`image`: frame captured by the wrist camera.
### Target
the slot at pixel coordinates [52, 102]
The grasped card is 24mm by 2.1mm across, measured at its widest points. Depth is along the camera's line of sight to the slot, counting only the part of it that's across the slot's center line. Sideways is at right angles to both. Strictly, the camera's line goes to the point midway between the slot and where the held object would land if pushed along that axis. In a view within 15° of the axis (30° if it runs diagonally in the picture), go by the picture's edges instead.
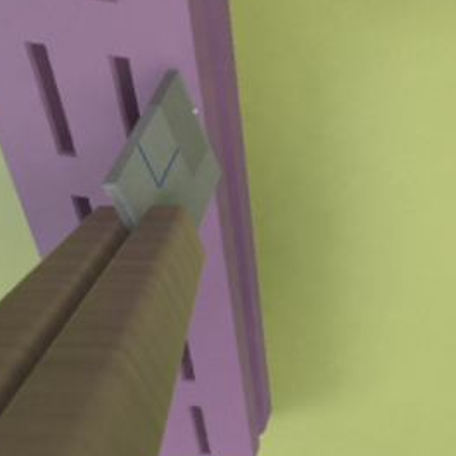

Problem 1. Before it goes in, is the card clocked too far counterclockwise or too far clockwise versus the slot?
counterclockwise
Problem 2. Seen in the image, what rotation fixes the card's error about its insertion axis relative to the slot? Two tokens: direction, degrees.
clockwise 12
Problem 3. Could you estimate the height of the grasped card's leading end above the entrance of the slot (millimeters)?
2 mm
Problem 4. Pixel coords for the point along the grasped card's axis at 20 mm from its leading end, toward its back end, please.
x=162, y=192
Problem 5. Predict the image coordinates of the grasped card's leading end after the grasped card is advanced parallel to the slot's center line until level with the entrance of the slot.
x=200, y=116
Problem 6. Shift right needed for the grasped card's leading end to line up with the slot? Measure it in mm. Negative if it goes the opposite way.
-22
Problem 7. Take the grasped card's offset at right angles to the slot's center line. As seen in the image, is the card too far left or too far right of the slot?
Too far right
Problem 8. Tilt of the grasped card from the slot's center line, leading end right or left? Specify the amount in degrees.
Left, 3 degrees
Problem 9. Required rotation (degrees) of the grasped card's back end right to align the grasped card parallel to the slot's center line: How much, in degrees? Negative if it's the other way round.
-3
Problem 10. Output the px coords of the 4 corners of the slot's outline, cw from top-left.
x=27, y=44, x=43, y=46, x=74, y=154, x=60, y=152
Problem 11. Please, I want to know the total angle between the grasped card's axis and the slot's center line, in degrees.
3 degrees
